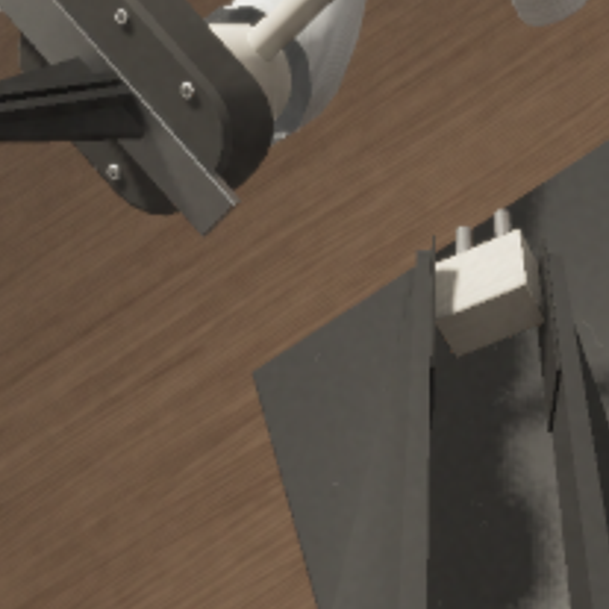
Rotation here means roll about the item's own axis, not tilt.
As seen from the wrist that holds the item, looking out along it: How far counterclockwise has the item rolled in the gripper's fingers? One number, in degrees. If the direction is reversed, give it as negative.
28
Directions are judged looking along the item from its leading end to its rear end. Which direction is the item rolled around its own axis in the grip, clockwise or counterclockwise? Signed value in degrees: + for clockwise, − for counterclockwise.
28
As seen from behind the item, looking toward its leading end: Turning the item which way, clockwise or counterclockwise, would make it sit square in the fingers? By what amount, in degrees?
Clockwise, 28 deg
